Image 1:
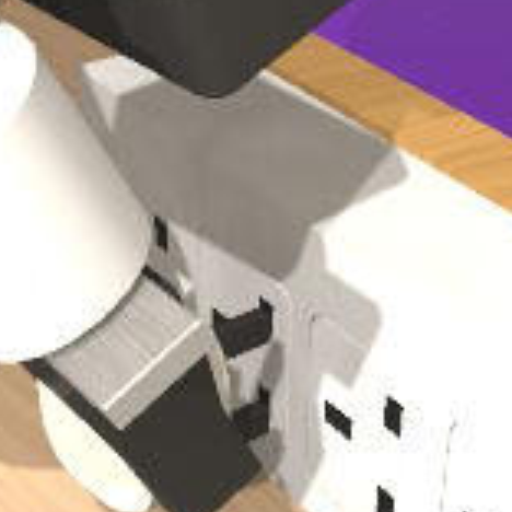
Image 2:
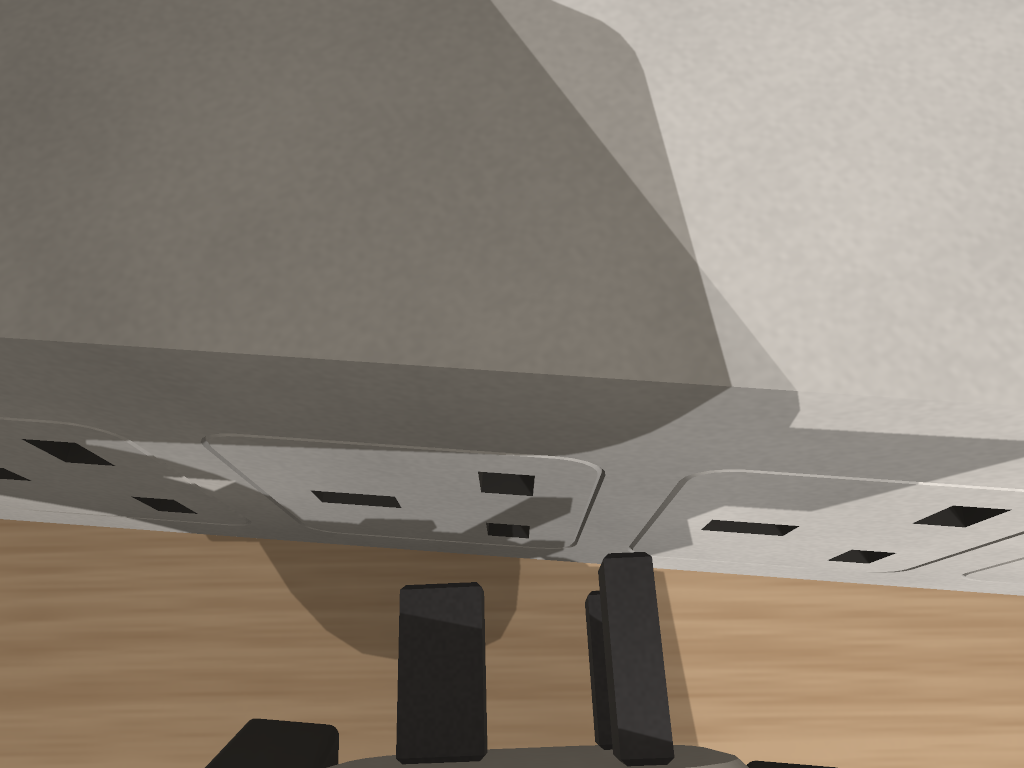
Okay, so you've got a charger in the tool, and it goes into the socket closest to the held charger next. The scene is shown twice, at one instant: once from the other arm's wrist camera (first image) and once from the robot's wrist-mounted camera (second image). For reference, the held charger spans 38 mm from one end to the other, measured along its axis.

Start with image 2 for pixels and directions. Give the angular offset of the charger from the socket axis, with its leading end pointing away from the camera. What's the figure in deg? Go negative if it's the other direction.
1
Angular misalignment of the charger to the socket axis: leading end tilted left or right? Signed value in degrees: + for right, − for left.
-6
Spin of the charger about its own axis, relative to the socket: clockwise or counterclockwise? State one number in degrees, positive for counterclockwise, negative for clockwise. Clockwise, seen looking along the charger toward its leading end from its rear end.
2
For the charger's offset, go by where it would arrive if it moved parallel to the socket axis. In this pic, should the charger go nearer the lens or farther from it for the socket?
Farther
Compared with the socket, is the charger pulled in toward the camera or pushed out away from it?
Pulled in
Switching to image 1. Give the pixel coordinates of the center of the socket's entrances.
(241, 340)
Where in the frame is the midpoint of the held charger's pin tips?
(236, 352)
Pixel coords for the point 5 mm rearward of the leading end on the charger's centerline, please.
(217, 360)
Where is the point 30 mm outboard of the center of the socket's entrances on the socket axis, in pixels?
(122, 380)
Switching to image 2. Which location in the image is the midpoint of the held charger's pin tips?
(517, 582)
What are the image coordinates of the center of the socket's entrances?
(423, 504)
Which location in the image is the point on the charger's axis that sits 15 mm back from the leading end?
(523, 748)
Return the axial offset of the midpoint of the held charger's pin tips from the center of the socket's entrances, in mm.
8.6 mm
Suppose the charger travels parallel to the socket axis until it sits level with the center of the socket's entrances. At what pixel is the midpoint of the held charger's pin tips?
(523, 499)
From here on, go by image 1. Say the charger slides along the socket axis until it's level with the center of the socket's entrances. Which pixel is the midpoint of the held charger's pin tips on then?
(269, 341)
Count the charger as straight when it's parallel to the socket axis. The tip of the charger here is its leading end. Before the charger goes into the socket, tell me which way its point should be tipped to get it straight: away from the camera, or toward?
Toward
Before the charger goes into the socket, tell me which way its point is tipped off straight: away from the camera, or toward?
Away
